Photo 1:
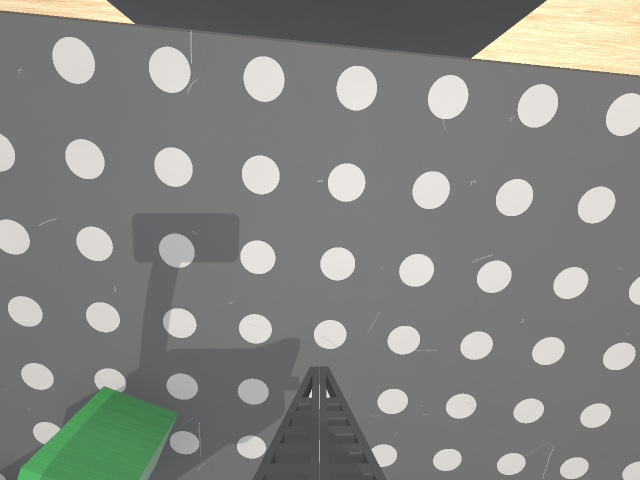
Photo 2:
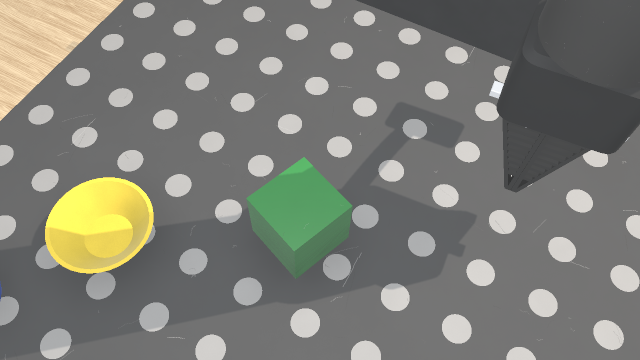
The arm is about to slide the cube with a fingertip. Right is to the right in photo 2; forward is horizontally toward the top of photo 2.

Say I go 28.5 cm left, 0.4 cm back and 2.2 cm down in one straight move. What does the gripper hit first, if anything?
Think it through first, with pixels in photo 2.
Path of the gripper's tip: [511, 186] to [167, 200]
Height above the table: 4.6 cm to 2.5 cm
After 14.1 cm, a finger hits the cube at [325, 178].
Answer: The cube
